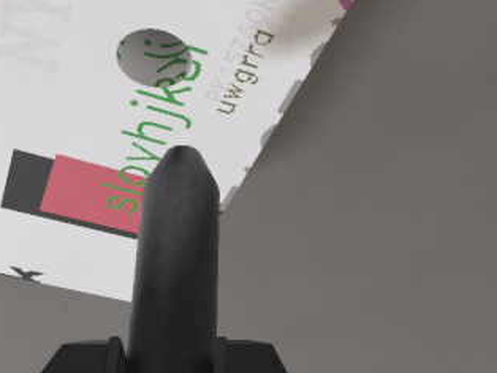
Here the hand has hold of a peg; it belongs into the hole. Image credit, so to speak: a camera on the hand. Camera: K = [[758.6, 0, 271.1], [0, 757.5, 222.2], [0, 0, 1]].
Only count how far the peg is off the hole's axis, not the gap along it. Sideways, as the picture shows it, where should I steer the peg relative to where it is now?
Further left
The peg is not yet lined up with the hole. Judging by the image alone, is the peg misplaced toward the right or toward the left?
Toward the right
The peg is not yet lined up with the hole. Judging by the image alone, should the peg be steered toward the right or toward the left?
Toward the left
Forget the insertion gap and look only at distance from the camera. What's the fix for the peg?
Move it toward the camera.
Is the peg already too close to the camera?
No
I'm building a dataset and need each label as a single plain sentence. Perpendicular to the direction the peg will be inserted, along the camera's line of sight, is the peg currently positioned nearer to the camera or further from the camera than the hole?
It is positioned further from the camera.
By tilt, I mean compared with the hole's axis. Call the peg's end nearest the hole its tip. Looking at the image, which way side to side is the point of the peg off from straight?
Left
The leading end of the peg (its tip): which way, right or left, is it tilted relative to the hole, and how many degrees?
Left, 1.6°
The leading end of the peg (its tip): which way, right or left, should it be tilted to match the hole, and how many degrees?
Right, 1.6°
